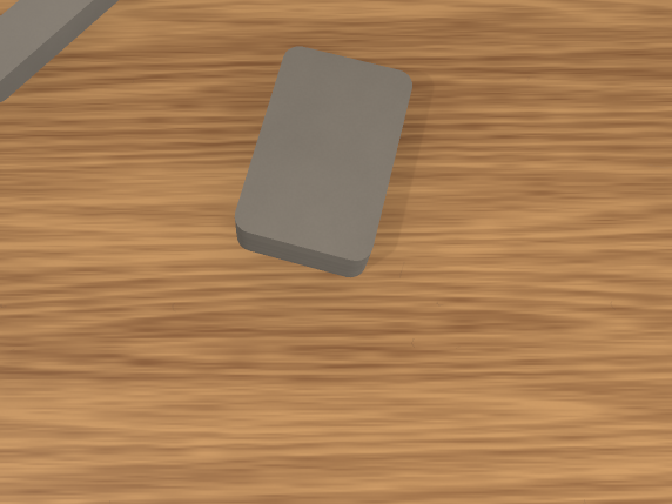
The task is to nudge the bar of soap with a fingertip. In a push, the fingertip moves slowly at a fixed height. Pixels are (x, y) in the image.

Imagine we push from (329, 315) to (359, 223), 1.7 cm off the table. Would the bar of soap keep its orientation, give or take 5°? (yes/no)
no
